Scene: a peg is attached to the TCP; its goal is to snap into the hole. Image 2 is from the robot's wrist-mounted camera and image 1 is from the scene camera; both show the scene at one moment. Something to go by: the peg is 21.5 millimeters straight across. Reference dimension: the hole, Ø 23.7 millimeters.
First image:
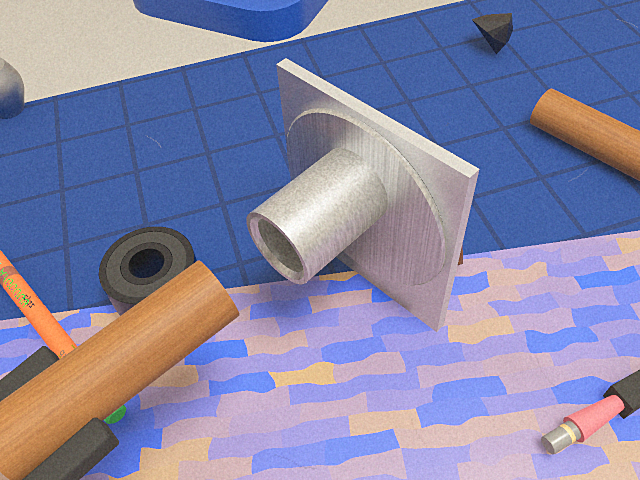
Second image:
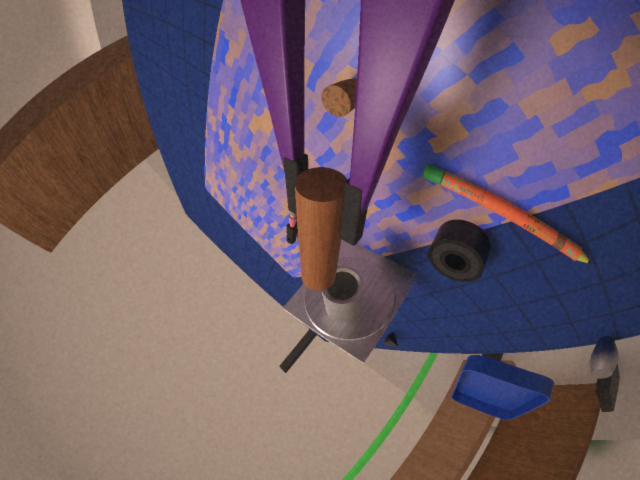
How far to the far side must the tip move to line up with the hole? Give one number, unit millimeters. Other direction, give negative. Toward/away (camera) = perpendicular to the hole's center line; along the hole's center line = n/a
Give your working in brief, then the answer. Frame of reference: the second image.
The second image: tip at [318, 275], hole at [342, 284]
The first image: tip at [218, 288], hole at [276, 249]
Let g be the gap along the axis, d the offset away from the second image's camera, and s the offset to the right in the second image
s ≈ -15.1 mm
In the second image it looks 6.4 mm out along the axis: 0.45 g + 0.89 d + 0.08 s = 6.4
In the first image it looks 21.6 mm out along the axis: 0.94 g + 0.09 d + 0.34 s = 21.6
Solving: g = 29.0 mm, d = -6.1 mm
Final answer: 6.1
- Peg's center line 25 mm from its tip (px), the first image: [150, 338]
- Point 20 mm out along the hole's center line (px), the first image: [233, 283]
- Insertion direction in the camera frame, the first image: [0.70, -0.58, 0.41]
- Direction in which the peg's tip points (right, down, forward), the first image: [0.76, -0.57, 0.30]
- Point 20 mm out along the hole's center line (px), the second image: [341, 270]
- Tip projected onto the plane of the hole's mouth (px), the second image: [322, 294]
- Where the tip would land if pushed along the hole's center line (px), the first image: [285, 233]
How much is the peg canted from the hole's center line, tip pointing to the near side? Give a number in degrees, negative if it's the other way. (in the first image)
7
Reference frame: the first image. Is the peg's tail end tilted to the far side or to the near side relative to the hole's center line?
Far side
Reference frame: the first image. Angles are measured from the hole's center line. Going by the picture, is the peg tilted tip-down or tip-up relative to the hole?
tip-down
